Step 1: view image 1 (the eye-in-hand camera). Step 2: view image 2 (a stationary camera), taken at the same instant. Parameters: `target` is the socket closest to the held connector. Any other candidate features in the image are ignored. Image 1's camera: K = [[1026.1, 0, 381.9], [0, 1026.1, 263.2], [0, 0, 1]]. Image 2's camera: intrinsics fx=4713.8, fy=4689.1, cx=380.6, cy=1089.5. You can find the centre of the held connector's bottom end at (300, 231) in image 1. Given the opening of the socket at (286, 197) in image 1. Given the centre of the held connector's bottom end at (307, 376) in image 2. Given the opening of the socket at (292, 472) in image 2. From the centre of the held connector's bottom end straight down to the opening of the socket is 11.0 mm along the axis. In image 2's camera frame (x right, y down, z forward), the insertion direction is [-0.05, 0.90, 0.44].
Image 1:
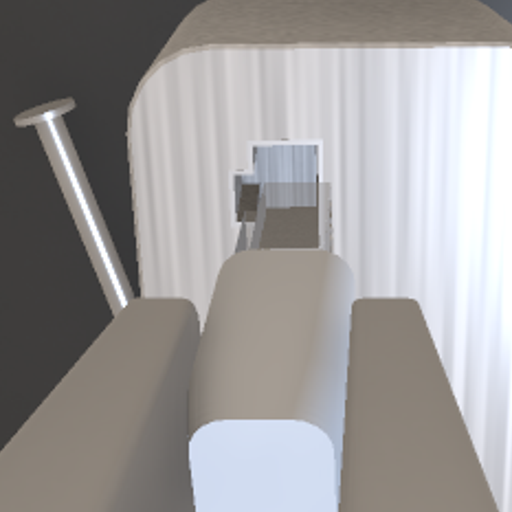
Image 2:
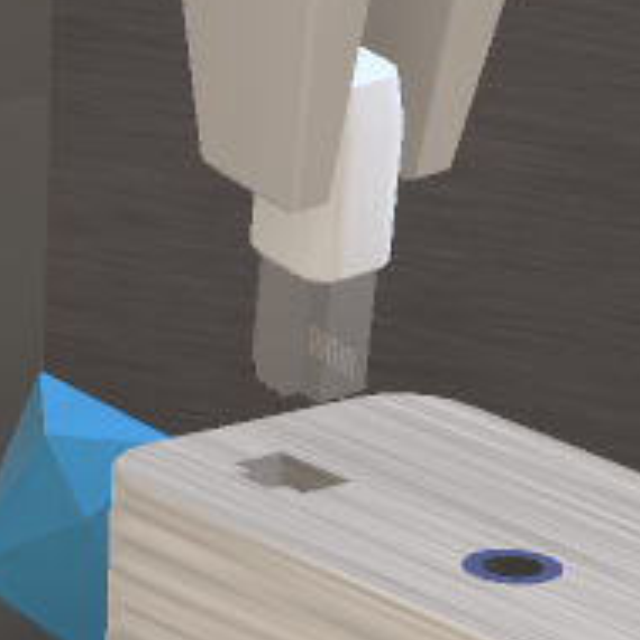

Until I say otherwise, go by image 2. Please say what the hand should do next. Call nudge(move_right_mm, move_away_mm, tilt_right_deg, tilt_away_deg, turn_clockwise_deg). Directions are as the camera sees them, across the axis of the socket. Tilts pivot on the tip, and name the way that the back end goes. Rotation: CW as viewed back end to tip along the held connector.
nudge(-1.2, -0.8, -2, 10, 1)
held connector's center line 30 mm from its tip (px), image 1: (273, 416)
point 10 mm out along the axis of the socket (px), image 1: (285, 227)
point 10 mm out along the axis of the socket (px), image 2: (296, 387)
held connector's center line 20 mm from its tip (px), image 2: (323, 212)
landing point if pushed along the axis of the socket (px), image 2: (303, 470)
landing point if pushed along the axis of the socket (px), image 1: (299, 199)
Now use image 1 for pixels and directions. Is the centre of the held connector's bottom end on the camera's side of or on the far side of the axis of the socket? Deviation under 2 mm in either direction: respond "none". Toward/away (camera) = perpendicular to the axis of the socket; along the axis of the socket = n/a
none
